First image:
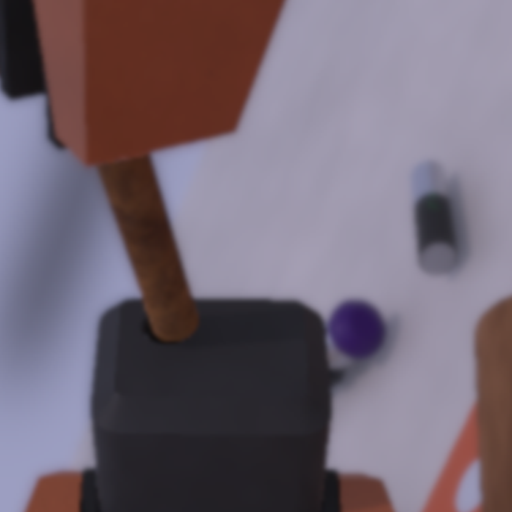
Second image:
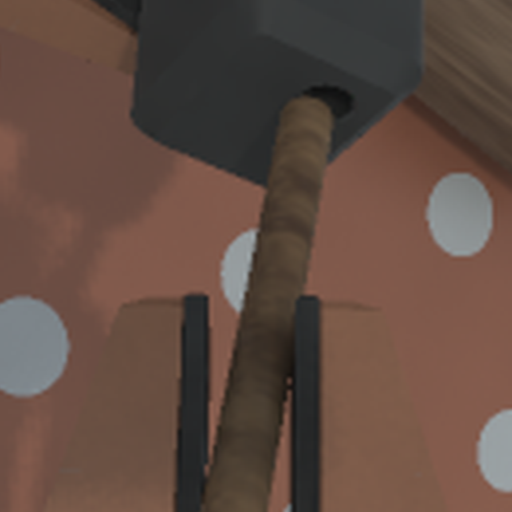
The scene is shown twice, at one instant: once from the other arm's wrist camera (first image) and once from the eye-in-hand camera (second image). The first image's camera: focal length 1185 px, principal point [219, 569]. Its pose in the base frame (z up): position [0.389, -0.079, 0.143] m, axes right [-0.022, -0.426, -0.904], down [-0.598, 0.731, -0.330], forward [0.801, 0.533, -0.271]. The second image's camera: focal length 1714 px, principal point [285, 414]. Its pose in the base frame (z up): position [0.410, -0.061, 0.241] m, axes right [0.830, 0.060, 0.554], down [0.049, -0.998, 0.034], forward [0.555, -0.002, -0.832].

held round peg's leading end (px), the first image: [175, 322]
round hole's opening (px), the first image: [168, 325]
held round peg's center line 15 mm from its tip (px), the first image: [138, 205]
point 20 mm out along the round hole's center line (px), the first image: [162, 128]
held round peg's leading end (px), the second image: [307, 119]
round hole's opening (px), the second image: [325, 105]
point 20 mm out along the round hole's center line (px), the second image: [318, 312]
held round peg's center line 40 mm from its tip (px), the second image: [239, 481]
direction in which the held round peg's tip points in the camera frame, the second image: [0.12, -0.71, 0.69]
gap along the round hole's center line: 1.5 mm
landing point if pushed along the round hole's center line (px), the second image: [307, 104]
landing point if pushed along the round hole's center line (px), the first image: [175, 335]

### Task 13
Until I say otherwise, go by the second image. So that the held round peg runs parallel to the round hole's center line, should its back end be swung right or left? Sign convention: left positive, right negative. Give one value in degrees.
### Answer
-5

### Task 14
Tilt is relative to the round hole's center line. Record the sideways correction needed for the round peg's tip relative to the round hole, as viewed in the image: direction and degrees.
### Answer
Left, 5°

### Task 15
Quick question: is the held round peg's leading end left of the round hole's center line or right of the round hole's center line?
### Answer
left

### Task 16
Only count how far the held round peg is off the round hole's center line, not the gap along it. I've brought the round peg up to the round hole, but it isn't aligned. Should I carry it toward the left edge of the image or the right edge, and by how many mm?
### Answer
The right edge, 1.5 mm

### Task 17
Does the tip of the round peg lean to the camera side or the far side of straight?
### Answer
It leans to the far side, by 15°.

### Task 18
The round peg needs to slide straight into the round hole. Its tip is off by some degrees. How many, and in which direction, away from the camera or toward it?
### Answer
15 degrees, away from the camera.
